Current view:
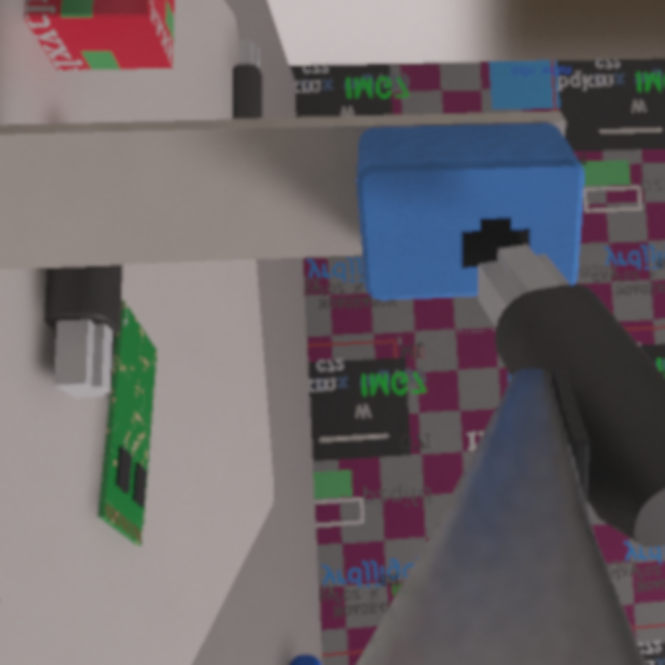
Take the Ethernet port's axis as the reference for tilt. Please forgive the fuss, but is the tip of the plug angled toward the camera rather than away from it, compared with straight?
Yes

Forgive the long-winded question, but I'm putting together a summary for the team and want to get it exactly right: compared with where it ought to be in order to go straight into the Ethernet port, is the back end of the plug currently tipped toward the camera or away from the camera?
Away

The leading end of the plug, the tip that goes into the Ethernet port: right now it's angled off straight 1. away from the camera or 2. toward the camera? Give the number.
2

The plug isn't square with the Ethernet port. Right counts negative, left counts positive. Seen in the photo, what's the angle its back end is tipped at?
-11.6°

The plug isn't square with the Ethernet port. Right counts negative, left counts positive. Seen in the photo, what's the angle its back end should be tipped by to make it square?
11.6°

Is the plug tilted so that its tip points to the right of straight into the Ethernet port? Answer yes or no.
no

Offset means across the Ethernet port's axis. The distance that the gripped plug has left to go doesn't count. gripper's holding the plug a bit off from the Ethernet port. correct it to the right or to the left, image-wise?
to the left

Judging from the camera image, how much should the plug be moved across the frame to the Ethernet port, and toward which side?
1.2 mm toward the left

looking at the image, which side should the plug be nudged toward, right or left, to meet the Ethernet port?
left
